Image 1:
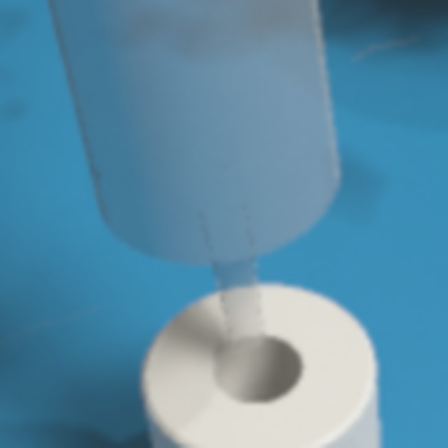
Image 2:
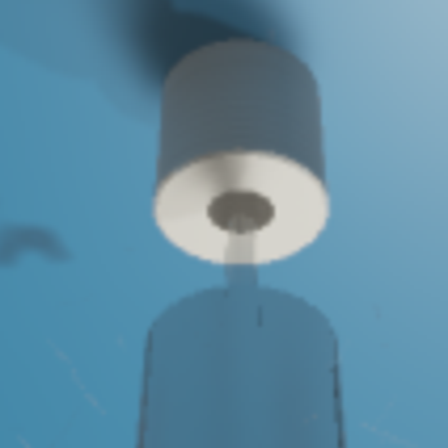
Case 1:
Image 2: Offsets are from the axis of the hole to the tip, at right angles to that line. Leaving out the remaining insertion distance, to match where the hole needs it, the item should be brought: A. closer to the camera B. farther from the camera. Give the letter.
B
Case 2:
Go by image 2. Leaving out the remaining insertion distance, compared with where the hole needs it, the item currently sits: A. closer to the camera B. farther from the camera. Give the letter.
A
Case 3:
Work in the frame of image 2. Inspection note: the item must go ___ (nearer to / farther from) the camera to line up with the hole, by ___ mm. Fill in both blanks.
Farther from, 1.2 mm
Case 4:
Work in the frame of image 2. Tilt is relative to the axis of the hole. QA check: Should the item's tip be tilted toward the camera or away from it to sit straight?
The tip should be tilted 5° toward the camera.
